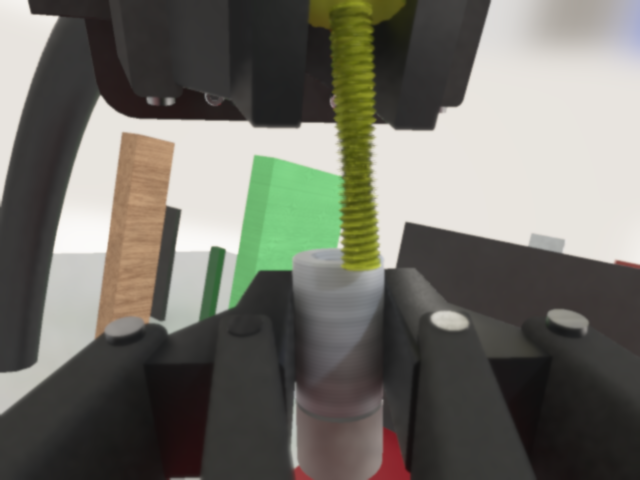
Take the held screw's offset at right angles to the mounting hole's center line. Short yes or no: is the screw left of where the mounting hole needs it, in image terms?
No

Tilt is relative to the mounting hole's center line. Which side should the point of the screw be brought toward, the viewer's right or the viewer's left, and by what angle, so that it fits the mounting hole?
The viewer's left, 2°

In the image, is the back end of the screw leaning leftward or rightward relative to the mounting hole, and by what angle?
Leftward, 2°

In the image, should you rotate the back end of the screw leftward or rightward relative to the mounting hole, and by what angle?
Rightward, 2°

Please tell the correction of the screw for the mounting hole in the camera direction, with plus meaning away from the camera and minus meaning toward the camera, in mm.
+10.7 mm

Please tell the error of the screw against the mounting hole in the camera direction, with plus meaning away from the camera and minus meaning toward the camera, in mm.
-10.7 mm

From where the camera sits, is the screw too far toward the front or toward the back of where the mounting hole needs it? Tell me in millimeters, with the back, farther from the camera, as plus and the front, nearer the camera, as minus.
-10.7 mm
